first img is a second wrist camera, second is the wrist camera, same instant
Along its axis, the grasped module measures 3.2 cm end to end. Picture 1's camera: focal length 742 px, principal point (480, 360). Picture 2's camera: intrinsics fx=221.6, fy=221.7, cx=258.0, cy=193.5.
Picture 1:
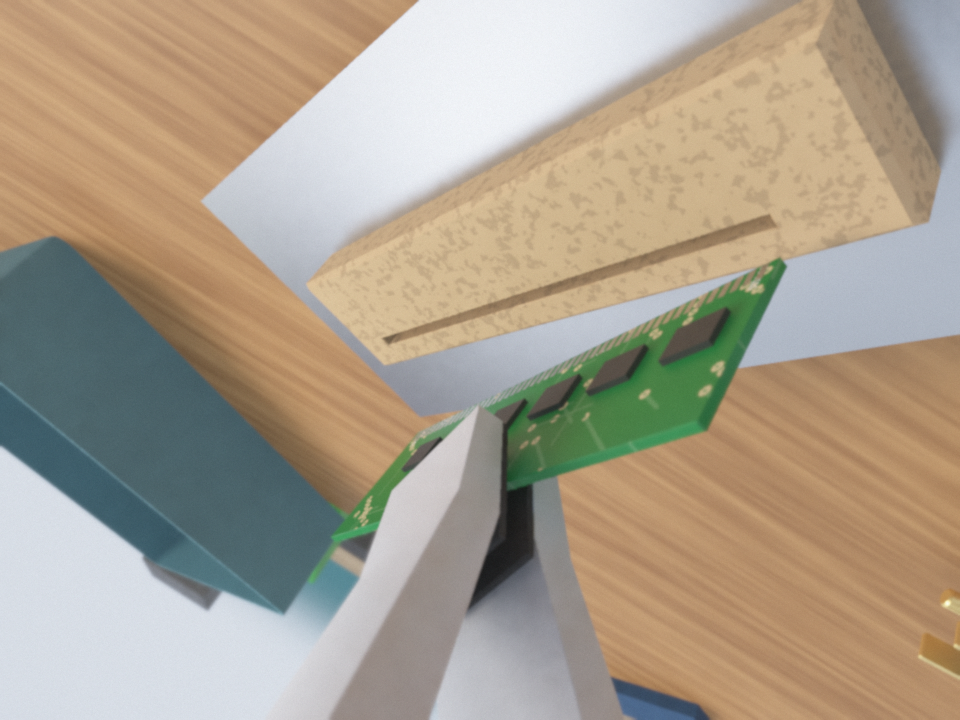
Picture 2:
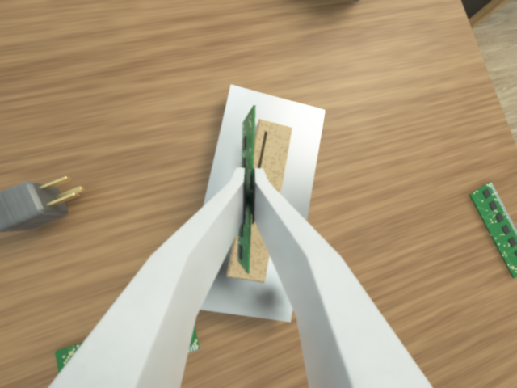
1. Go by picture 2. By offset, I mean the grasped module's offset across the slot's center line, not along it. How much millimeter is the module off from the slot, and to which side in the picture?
11.1 mm to the left

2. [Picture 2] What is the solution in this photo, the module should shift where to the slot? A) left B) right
B

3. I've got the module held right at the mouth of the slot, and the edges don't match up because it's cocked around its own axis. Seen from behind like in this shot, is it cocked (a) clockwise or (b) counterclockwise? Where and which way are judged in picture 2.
b

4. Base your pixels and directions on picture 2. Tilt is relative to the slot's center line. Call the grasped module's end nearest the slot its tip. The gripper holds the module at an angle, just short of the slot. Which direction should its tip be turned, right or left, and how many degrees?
Right, 7.1 degrees

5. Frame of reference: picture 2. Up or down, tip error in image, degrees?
Up 4.4°
